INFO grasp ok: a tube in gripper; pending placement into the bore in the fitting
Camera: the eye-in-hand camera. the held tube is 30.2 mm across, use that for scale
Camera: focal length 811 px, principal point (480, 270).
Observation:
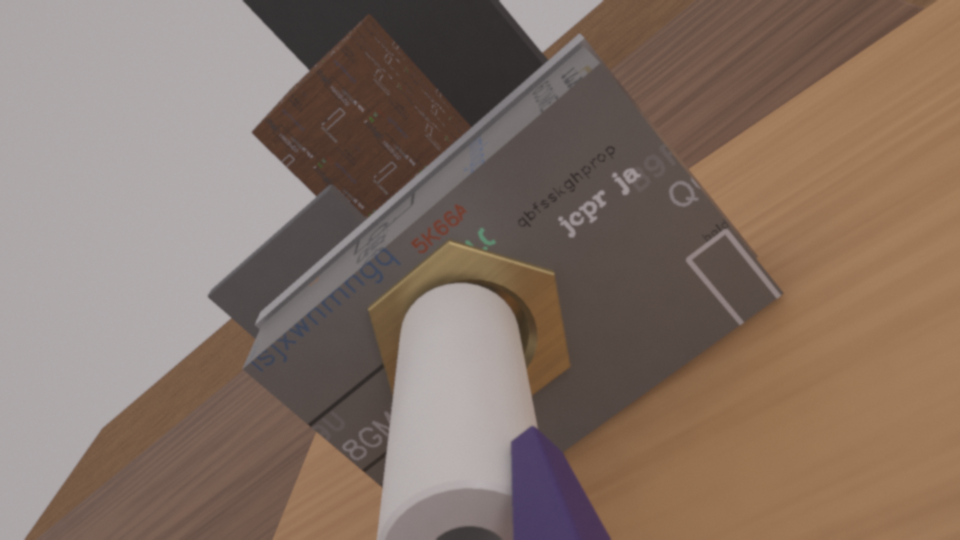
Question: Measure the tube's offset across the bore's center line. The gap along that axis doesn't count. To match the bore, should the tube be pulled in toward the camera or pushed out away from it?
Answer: Pushed out
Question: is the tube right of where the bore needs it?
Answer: no
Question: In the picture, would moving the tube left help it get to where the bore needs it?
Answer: No
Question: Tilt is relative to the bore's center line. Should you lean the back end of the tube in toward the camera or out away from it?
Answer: away
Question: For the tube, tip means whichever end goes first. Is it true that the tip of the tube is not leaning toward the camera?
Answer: Yes
